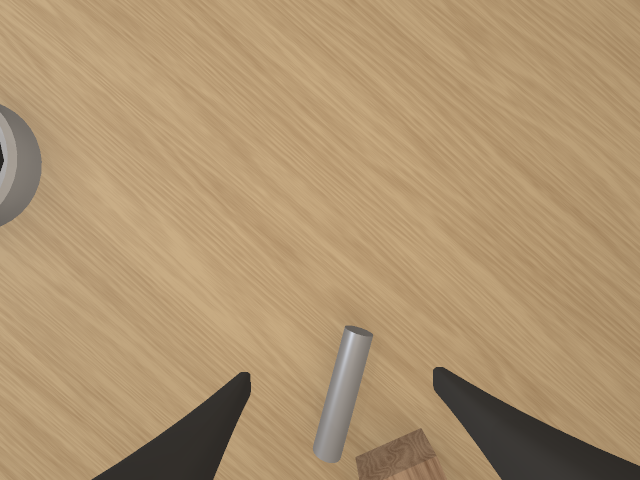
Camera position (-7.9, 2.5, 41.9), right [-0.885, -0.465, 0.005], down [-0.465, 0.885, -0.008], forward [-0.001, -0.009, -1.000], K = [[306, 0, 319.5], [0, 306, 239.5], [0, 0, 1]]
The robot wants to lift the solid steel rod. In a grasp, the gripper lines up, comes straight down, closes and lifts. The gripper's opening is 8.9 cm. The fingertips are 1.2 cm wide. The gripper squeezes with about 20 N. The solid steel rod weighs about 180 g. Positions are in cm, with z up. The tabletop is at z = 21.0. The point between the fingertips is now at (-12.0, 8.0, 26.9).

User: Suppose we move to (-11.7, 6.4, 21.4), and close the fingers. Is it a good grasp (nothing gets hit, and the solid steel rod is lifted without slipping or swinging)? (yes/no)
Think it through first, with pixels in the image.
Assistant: Open fingertips: (274, 321) and (407, 318)
Their height above the table: 0.4 cm
Way in: clear.
The fingers overlap it by 1.5 cm from their tips.
They only catch its edge, so the first finger pushes it aside.
Answer: no
